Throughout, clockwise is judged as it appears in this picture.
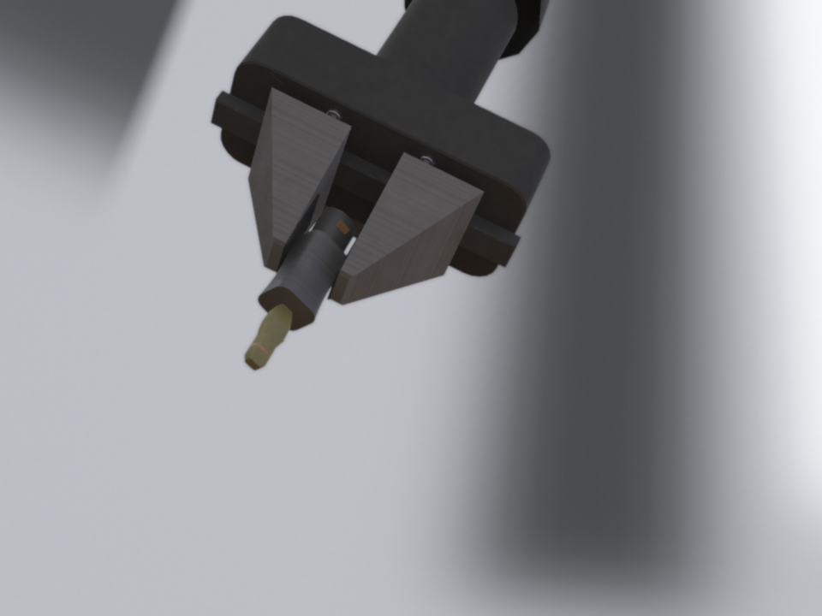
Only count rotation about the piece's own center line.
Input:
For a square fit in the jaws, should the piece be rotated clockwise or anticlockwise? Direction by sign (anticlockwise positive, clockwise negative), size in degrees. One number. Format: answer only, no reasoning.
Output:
30
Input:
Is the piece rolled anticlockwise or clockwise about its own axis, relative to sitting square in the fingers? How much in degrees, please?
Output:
30 degrees clockwise
